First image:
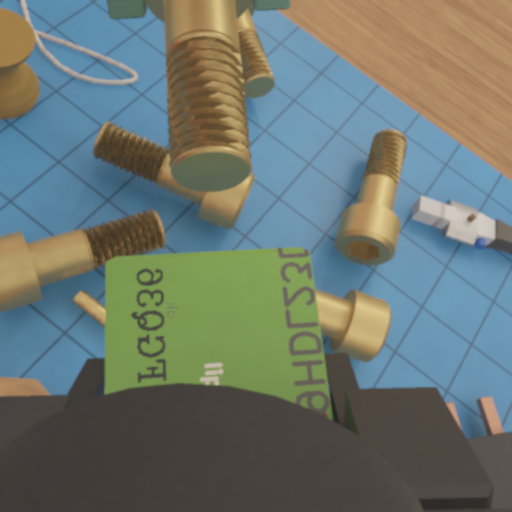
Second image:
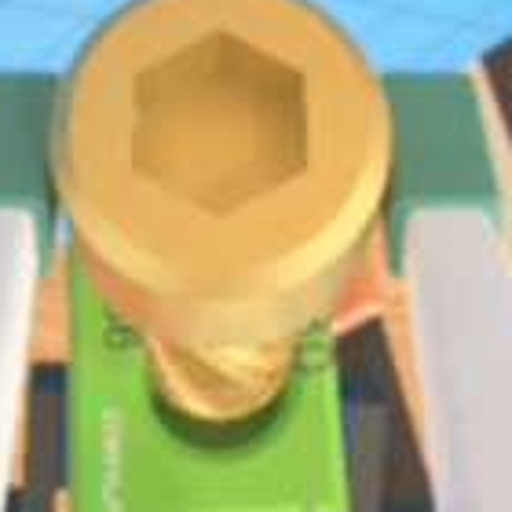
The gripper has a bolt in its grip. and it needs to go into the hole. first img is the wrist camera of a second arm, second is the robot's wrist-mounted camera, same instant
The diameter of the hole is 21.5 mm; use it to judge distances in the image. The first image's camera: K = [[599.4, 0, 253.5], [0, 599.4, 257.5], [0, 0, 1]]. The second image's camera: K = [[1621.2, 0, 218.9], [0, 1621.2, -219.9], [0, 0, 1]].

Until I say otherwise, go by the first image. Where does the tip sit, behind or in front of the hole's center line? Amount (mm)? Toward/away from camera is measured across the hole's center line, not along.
2.8 mm in front
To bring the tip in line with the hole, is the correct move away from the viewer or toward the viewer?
Away
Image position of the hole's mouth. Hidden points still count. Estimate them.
(219, 285)
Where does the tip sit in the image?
(211, 173)
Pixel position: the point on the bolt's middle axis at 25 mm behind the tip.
(205, 88)
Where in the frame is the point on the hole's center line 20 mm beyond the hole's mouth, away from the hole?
(213, 205)
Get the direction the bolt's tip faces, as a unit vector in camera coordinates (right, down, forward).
[0.09, 0.92, -0.39]
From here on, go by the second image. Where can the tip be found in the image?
(218, 341)
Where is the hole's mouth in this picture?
(217, 369)
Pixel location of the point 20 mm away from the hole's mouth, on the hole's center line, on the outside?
(217, 334)
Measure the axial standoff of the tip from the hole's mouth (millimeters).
27.3
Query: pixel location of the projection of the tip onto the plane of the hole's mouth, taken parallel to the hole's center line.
(217, 389)
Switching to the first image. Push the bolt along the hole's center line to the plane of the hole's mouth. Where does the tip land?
(219, 280)
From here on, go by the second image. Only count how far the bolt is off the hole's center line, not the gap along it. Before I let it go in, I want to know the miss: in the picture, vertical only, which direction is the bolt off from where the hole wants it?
Down
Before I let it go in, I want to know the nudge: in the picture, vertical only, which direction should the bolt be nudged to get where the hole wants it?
Up
